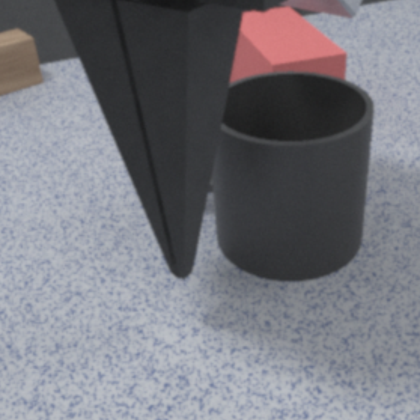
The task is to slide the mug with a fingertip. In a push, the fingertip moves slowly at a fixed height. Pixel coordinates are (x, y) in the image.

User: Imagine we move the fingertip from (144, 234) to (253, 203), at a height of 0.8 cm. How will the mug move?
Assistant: It slides, and turns clockwise by about 25° (seen from above).
